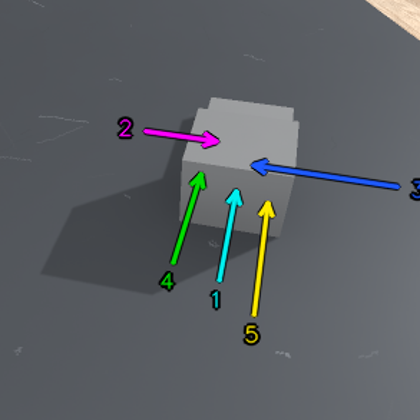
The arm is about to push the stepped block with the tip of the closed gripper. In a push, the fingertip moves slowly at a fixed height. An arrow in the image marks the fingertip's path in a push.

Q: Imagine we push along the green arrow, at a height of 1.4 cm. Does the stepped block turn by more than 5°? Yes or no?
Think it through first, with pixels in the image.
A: The push goes from (173, 262) to (201, 174).
In the image, it goes mostly up.
The center of mass is at (240, 161).
The push's line passes left of the center of mass.
Pushing up, left of the center of mass, turns it clockwise.
Answer: Yes
